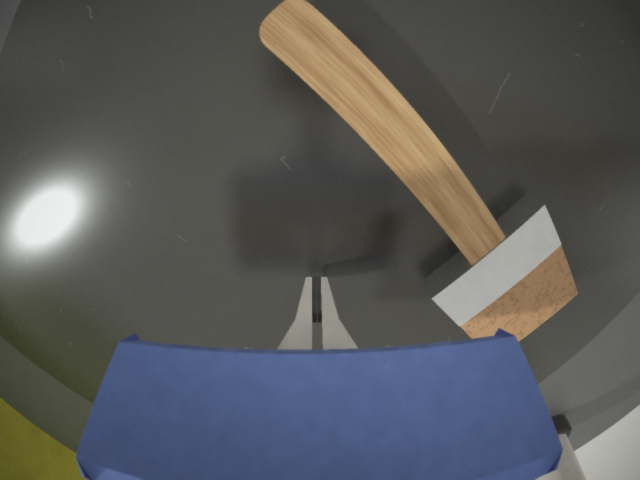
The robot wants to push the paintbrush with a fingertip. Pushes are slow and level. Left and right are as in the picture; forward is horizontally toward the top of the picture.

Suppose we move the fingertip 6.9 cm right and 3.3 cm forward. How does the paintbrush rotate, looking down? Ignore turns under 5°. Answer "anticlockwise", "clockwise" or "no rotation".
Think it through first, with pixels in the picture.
The push goes from (316, 281) to (490, 208).
In the picture, it goes mostly right.
The center of mass is at (485, 247).
The push's line passes above the center of mass.
Pushing right, above the center of mass, turns it clockwise.
Answer: clockwise

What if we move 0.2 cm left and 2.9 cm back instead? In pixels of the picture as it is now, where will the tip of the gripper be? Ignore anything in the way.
(313, 330)

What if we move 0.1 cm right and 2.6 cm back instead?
(318, 325)
